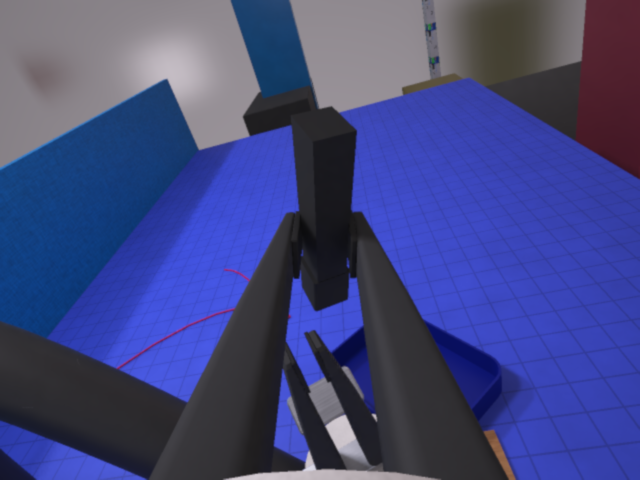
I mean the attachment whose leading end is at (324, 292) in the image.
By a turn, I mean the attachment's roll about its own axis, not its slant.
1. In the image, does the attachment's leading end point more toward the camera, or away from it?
away
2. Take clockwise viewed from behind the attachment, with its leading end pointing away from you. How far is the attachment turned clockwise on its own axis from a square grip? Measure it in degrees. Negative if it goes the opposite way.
-24
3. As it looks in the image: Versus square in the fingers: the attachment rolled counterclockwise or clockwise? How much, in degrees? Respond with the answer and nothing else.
24° counterclockwise
